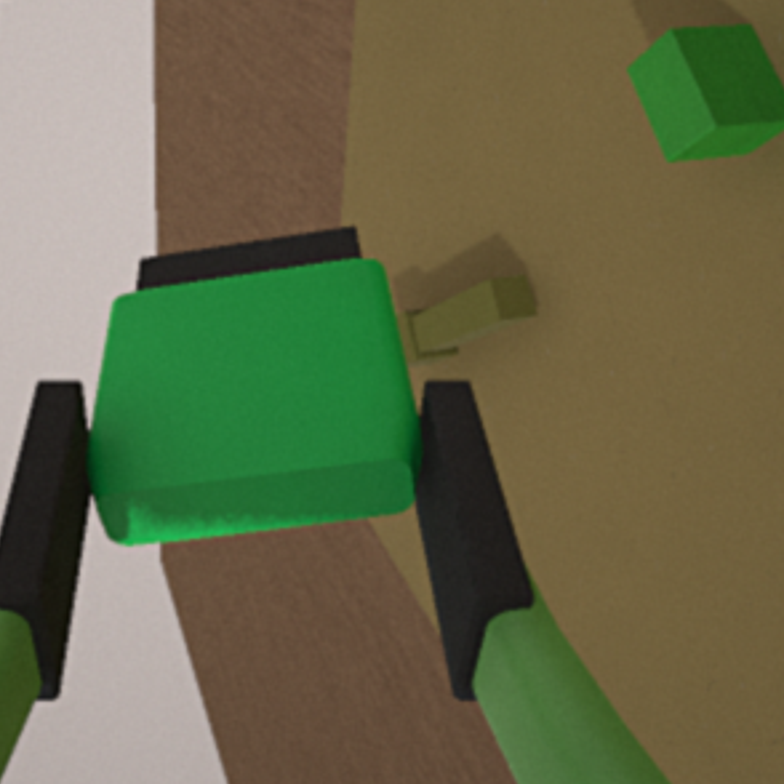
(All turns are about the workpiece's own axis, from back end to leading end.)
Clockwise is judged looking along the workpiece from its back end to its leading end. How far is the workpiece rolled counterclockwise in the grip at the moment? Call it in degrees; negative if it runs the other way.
+10.7

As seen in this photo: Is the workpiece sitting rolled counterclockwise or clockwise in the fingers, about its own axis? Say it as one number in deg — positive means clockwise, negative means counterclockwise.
-10.7
